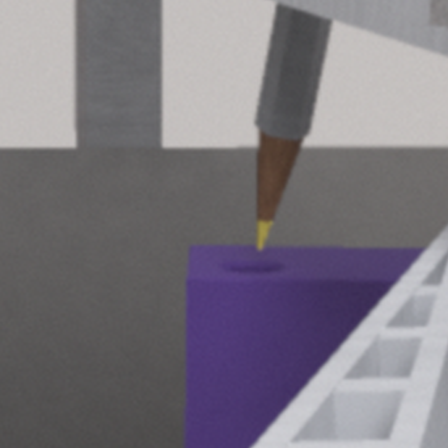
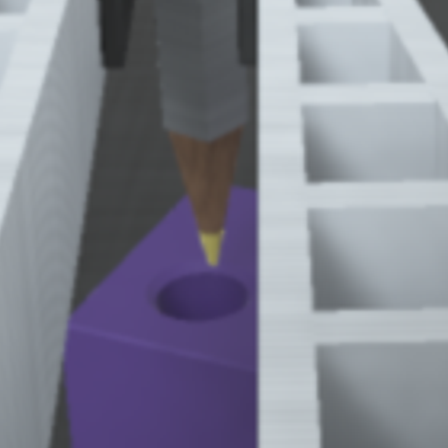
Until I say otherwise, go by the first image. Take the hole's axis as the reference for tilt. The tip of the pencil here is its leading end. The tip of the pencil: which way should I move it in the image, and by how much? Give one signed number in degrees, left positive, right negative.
-9°
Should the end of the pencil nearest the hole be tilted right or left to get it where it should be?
right
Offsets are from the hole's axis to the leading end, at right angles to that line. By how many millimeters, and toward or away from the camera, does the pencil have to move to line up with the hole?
1 mm toward the camera.
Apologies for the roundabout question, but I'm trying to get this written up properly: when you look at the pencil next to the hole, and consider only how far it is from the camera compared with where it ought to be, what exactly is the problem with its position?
It's too far from the camera
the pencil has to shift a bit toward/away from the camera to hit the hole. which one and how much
toward, 1 mm
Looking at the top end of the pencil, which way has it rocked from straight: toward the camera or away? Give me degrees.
Toward the camera, 15°
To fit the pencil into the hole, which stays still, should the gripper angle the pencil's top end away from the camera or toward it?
Angle the top end 15 degrees away from the camera.
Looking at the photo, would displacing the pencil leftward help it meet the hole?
Yes
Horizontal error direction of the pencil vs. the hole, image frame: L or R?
R
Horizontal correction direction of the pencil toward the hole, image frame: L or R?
L
